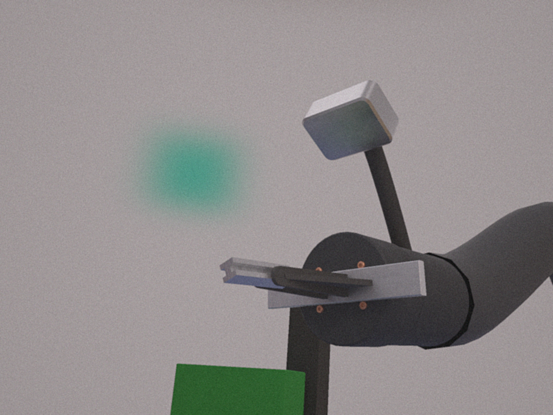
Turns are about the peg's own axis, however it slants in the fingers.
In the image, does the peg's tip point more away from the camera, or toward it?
toward
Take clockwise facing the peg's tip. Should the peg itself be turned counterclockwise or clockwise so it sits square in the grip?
clockwise
